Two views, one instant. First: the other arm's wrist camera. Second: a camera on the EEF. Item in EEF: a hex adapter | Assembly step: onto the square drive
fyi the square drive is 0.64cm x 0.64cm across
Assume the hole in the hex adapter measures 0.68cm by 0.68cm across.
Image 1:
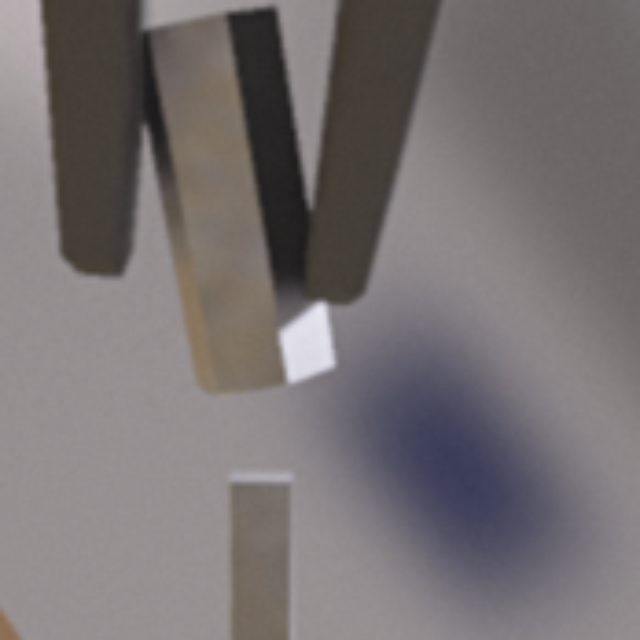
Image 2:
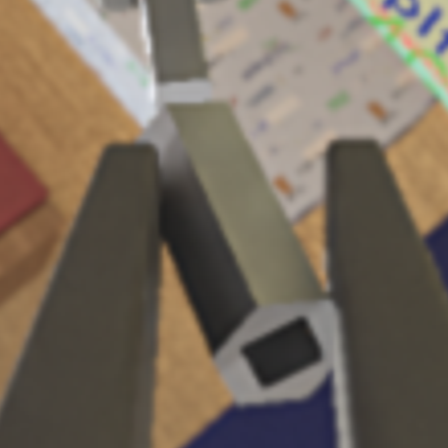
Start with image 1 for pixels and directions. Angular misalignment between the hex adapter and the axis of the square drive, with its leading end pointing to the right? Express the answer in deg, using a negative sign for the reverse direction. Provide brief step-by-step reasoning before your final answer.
Leading end at x=265, y=378
30 mm back along its center line: x=206, y=45
If it were straight, that would be at x=265, y=42
The difference has a component of 58.9 px to the left
At about 11.06 px/mm, that's 58.9 / 11.06 = 5.3 mm
Its back end leans asin(5.3 / 30) = 10° that way, so its leading end points to the right
=> 10

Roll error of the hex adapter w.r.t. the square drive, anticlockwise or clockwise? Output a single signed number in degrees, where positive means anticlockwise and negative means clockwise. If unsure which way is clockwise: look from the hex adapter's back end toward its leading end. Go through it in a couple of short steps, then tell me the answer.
Across its leading end, its midline runs from x=207, y=393 to x=322, y=365
Matched to the square drive, that would run from x=205, y=390 to x=326, y=367
So it's rolled about 18° anticlockwise
=> 18

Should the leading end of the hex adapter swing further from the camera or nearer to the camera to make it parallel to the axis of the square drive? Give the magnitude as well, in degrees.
nearer, 5 deg

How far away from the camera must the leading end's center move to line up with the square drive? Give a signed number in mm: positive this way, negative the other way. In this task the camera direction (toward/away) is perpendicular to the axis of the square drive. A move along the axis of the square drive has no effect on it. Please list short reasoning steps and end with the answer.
Image 1: leading end at x=265, y=378, square drive at x=260, y=476
Image 2: leading end at x=187, y=147, square drive at x=183, y=103
Let g be the gap along the axis, d the offset away from image 1's camera, and s the offset to the right in image 1
s ≈ 0.5 mm
In image 1 it looks 9.4 mm out along the axis: 0.99 g + 0.15 d = 9.4
In image 2 it looks 4.7 mm out along the axis: 0.67 g + 0.74 d - 0.06 s = 4.7
Solving: g = 9.9 mm, d = -2.6 mm
=> 2.6
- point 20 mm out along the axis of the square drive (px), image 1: x=260, y=270
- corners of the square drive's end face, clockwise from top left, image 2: x=154, y=84, x=210, y=79, x=212, y=121, x=156, y=127
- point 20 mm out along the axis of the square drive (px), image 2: x=203, y=232
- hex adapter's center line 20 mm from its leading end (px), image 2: x=243, y=268
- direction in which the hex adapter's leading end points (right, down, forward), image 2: [-0.29, -0.57, 0.77]
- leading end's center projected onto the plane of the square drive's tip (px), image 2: x=178, y=86
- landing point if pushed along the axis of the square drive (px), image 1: x=265, y=480
